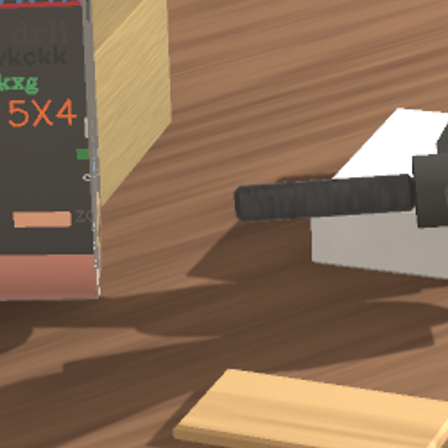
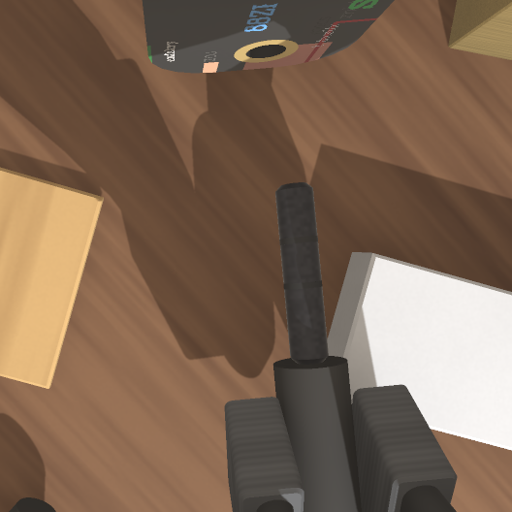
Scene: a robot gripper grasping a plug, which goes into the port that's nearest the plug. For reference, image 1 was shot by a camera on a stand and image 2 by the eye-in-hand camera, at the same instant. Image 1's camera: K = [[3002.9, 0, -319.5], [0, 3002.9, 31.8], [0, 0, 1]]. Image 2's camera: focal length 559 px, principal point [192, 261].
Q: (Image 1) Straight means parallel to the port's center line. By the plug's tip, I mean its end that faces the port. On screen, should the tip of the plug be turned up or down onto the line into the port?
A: up
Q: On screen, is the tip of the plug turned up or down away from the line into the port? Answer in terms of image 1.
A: down
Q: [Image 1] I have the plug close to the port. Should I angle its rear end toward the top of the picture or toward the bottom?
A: Bottom
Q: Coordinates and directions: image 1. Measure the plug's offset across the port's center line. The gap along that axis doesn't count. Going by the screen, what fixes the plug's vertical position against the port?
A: Bring it lower
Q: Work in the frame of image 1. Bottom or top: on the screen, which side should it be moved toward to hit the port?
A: bottom
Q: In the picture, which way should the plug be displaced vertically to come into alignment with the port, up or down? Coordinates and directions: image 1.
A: Down
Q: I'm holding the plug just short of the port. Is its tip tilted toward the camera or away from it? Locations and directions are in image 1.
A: Away from the camera.
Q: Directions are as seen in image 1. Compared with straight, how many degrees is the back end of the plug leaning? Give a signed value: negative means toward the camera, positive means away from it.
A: -2°
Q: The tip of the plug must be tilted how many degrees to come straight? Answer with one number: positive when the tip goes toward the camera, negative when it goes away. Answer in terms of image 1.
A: +2°
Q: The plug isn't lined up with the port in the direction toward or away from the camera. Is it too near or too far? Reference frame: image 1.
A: Too far
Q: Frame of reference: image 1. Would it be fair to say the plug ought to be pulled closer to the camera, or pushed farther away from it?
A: pulled
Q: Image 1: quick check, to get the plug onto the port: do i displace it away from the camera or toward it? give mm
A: toward the camera, 1 mm
